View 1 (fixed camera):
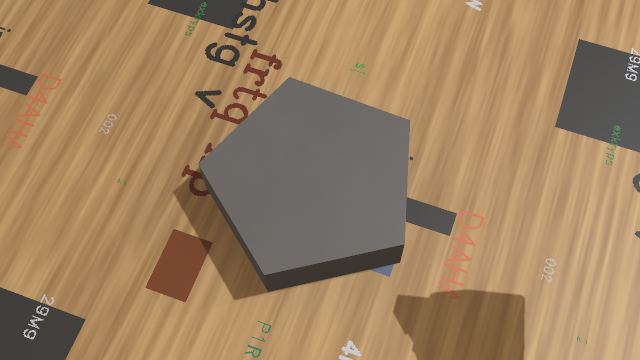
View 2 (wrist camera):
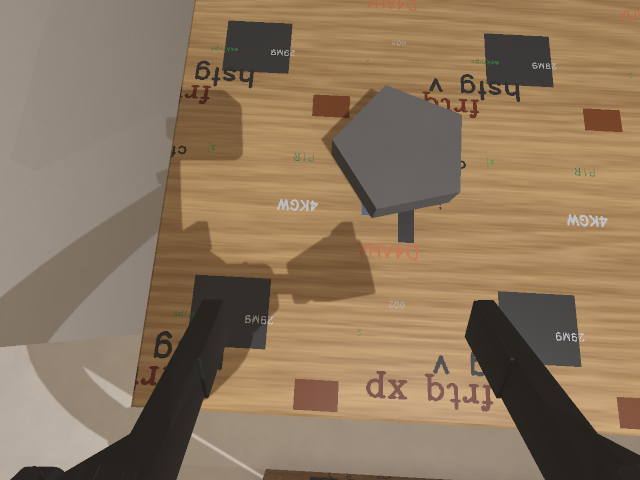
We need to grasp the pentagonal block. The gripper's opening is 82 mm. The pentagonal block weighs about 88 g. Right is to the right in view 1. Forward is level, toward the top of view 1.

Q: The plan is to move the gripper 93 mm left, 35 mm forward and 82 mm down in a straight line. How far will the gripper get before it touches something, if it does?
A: About 122 mm
